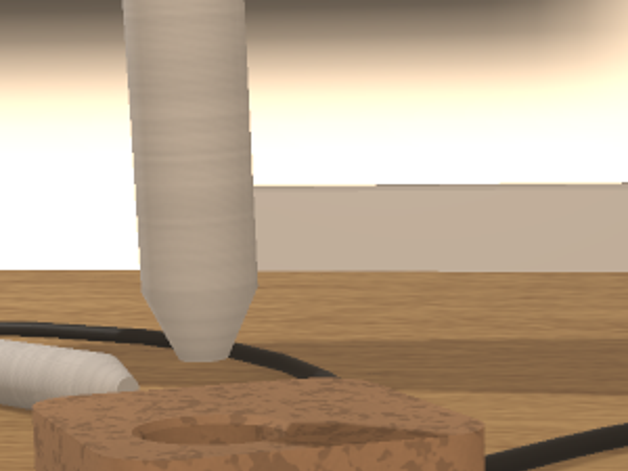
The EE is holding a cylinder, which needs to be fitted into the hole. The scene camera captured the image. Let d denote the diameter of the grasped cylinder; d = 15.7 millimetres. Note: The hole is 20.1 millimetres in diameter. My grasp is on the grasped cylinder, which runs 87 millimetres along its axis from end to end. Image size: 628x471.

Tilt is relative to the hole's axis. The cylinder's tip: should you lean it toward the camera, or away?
toward
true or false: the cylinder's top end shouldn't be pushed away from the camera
false
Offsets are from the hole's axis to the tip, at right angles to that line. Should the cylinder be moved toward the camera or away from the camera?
toward the camera
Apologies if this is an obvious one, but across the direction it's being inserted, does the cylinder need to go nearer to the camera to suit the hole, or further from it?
nearer
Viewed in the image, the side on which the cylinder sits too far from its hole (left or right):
Left
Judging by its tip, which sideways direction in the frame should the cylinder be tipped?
Left
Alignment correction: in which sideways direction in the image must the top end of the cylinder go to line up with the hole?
Right
